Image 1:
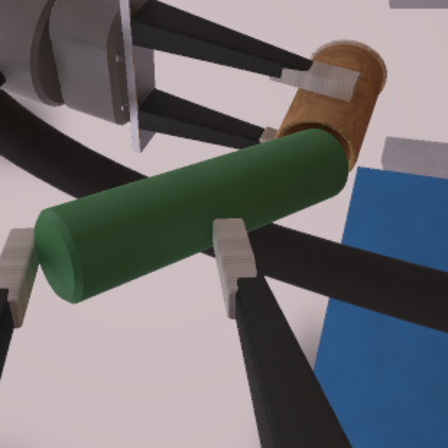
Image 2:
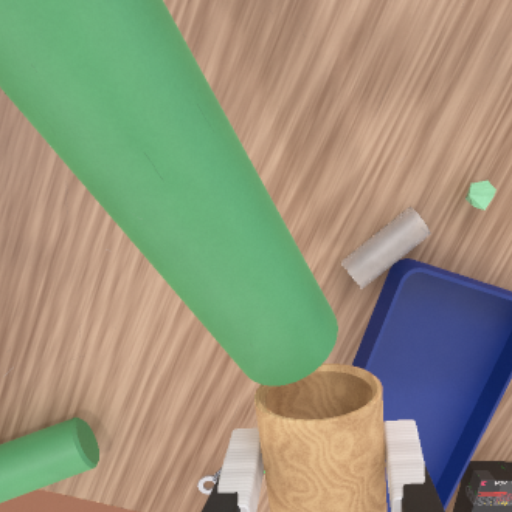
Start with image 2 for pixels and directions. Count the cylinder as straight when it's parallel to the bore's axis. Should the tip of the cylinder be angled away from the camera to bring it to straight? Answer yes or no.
no
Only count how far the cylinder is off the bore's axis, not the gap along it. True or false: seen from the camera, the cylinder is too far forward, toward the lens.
False
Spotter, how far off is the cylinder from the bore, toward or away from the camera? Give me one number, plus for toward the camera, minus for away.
-5.7 mm
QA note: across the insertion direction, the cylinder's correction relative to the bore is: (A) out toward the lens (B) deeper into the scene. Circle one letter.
A
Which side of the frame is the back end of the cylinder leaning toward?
Left
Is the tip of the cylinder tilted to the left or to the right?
The tip is tilted to the right.
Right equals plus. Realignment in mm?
7.1 mm
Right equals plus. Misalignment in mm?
-7.1 mm
